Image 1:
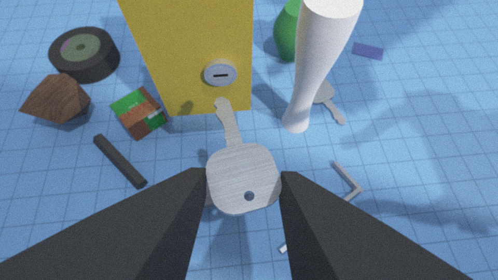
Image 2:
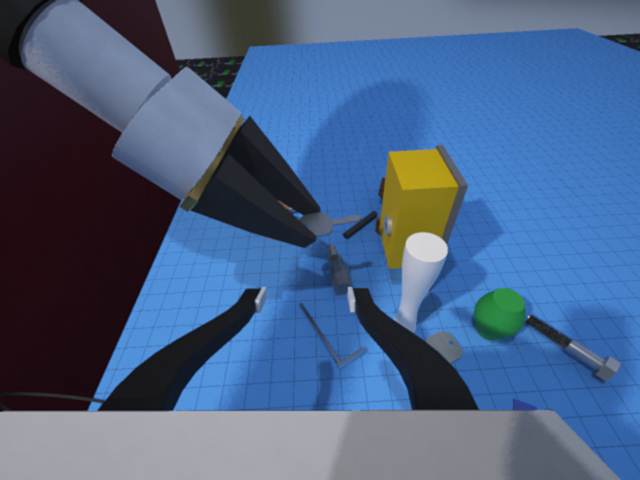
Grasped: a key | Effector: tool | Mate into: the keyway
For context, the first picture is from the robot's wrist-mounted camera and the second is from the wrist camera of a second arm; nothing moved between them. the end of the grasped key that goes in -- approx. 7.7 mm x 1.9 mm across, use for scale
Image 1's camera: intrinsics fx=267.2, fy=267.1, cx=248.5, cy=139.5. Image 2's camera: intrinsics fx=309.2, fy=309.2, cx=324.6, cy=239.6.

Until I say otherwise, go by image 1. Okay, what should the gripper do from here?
Tilt the key's rear end 10.3° left, pivoting on its leading end. Move the key 1.2 mm right and 10.6 mm farther from the camera. Then slide it straight in.
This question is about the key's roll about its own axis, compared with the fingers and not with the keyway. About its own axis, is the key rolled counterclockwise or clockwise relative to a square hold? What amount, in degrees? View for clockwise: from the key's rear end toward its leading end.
counterclockwise, 0.3°
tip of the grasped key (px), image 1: (219,98)
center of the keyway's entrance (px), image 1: (220,75)
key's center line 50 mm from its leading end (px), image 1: (250,200)
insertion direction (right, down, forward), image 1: [-0.10, -0.88, 0.47]
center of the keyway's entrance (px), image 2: (386,225)
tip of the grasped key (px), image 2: (360,217)
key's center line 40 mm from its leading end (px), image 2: (315,225)
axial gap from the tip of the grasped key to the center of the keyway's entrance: 23.3 mm
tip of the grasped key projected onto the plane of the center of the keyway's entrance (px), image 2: (387,215)
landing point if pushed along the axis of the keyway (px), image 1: (217,61)
